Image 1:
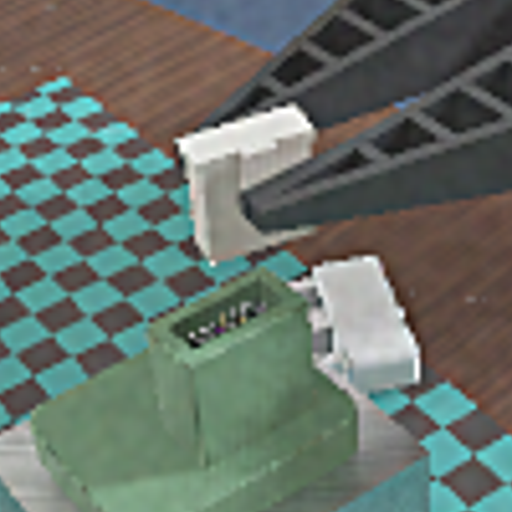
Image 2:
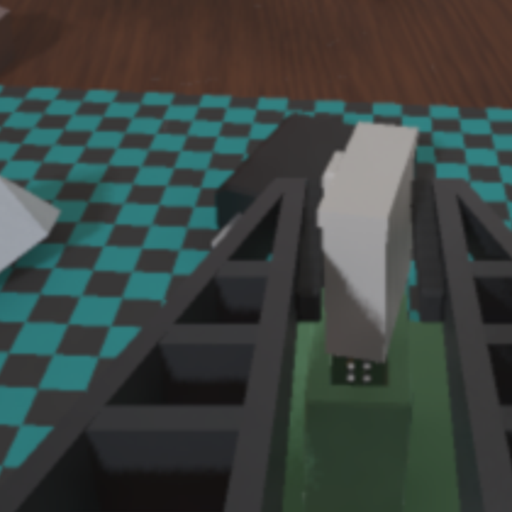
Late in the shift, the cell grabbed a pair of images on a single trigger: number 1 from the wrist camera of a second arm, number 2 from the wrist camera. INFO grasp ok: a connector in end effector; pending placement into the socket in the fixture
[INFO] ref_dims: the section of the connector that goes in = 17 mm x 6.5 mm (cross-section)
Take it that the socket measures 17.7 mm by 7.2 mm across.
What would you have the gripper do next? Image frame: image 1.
Swing the connector's rear end 2° further from the camera, pivoting on its leading end. Twist it 12° anticlockwise, as seen from its rear end. Shift the connector 6 mm to the left and 5 mm nearer to the camera. Then guide it straight in.
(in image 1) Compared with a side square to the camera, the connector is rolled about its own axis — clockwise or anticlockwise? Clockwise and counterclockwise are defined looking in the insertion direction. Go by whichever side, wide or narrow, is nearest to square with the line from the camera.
anticlockwise
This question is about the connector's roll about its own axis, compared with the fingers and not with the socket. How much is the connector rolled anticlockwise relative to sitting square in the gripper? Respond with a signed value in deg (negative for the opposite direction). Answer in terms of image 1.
-12
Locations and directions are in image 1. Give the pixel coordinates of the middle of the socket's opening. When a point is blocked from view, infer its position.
[226, 313]
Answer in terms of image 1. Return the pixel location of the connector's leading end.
[255, 237]
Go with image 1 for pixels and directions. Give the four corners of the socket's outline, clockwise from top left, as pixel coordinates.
[167, 326], [259, 278], [286, 300], [192, 350]
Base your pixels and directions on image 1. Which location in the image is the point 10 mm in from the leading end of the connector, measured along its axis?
[250, 185]
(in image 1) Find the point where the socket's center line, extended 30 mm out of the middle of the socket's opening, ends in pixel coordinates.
[204, 153]
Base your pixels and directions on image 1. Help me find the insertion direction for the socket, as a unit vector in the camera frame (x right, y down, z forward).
[0.14, 0.71, 0.69]
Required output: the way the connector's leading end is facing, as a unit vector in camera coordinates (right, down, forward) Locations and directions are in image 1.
[0.12, 0.69, 0.72]
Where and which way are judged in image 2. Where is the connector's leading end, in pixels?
[371, 308]
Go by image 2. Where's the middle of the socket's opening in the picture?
[359, 334]
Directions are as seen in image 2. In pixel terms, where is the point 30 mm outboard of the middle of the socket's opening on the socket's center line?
[370, 132]
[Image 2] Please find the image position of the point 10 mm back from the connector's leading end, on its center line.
[371, 238]
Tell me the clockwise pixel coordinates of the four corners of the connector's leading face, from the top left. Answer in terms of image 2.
[359, 260], [410, 267], [384, 364], [325, 355]
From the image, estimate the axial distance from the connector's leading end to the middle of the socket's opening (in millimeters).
11
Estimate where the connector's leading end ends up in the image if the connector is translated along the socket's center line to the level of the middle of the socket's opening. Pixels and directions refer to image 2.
[367, 376]
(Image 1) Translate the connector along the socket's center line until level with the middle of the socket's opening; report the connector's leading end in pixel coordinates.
[261, 290]
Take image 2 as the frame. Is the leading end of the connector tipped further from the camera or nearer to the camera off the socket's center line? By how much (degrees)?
0°
